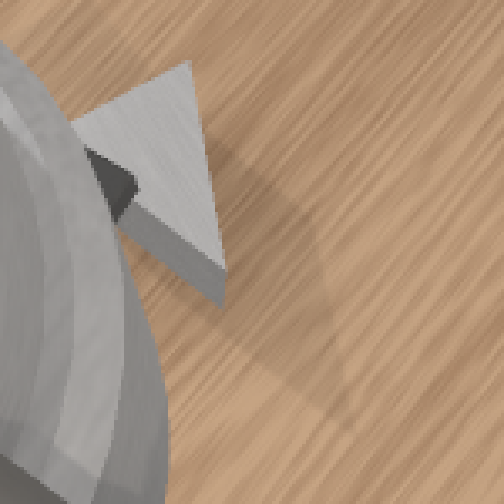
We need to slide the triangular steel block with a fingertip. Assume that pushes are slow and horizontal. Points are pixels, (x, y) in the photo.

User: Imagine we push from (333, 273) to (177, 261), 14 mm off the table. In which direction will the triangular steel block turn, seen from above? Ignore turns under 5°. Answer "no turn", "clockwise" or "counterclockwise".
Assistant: clockwise
